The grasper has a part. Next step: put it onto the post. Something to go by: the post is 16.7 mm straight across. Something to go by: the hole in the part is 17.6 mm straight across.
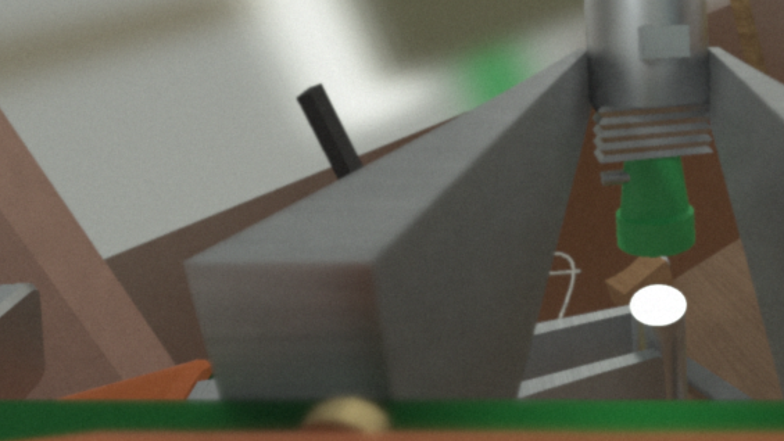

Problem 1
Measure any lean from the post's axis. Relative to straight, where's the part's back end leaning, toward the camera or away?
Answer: It's leaning away from the camera.
